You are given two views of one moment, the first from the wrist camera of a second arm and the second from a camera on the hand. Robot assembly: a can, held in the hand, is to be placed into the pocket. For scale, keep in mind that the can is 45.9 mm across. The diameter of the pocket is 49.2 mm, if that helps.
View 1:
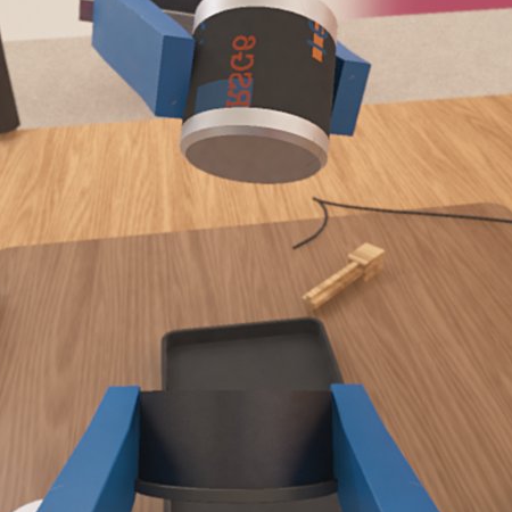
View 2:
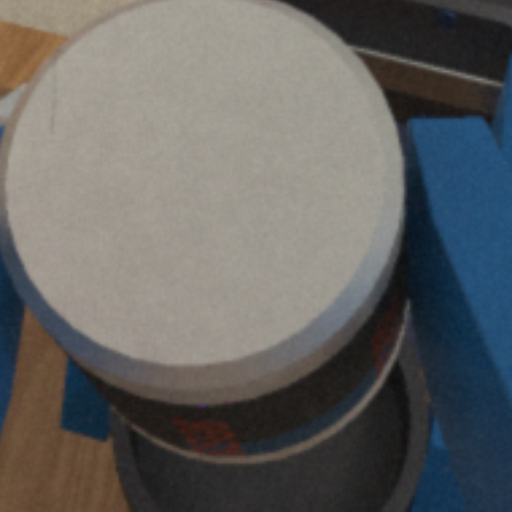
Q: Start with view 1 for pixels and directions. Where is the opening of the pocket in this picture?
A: [236, 391]

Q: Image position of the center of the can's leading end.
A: [252, 161]

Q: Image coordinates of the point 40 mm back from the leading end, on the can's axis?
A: [264, 43]

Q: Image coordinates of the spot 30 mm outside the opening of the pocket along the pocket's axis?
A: [236, 290]

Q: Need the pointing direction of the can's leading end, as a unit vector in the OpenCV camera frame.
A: [-0.10, 0.98, -0.19]

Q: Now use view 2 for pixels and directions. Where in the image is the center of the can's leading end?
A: [238, 287]

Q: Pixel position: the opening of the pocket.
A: [267, 410]

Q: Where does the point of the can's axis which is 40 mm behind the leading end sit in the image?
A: [200, 191]

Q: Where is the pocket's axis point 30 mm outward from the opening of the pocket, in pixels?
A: [267, 378]

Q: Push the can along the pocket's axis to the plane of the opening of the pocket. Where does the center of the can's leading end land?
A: [245, 381]

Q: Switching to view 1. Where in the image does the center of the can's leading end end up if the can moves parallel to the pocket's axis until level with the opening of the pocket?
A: [253, 391]

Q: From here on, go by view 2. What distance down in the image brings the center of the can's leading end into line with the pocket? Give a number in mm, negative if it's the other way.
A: 5.0

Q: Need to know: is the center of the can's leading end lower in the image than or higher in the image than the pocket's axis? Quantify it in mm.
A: Higher, 5.0 mm

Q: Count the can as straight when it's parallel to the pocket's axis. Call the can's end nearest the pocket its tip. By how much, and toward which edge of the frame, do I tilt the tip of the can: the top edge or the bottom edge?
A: 2° toward the top edge

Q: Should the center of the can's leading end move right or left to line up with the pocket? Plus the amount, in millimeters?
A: Right, 3.7 mm

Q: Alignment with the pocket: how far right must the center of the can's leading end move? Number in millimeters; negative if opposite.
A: 3.7

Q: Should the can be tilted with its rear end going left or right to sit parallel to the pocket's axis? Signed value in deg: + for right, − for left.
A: 5

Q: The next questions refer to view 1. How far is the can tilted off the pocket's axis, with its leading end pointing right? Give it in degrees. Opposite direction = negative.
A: -5

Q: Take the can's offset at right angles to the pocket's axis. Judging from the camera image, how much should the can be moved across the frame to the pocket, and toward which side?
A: 5.0 mm toward the left

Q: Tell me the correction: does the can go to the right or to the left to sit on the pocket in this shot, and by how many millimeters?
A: To the left, 5.0 millimeters
